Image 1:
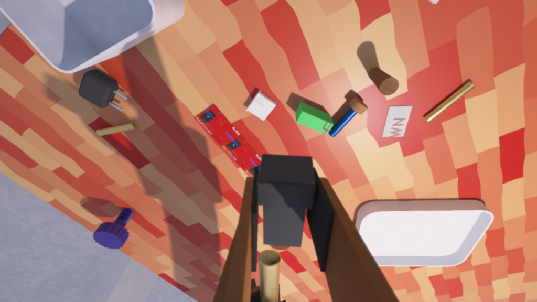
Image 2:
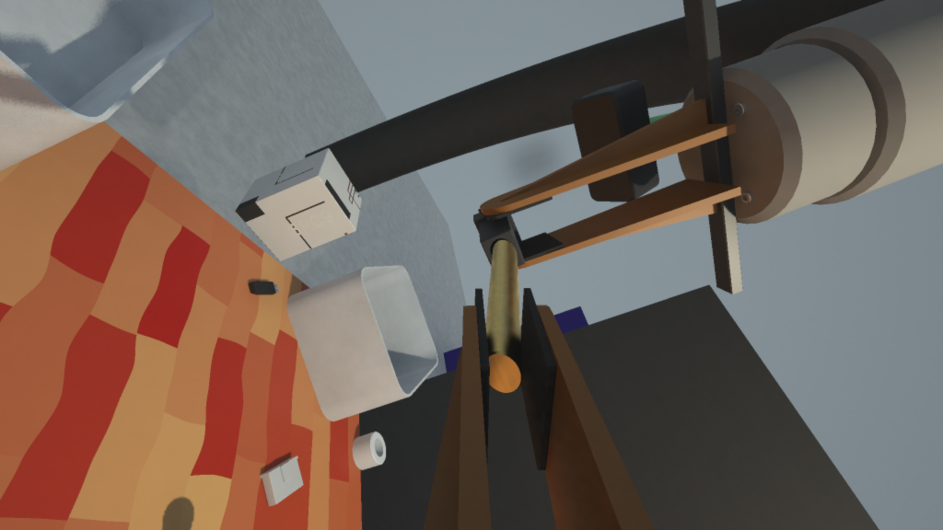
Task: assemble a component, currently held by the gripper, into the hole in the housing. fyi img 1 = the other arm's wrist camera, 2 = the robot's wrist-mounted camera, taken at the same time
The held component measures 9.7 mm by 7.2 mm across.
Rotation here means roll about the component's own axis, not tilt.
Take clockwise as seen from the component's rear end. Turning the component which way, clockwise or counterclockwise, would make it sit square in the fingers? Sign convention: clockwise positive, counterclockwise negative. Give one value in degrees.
21
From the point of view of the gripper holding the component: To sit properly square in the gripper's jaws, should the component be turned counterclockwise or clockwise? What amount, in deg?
Clockwise, 21°
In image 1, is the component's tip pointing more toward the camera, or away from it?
Toward
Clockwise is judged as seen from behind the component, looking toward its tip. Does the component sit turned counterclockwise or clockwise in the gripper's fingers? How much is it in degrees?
Counterclockwise, 21°
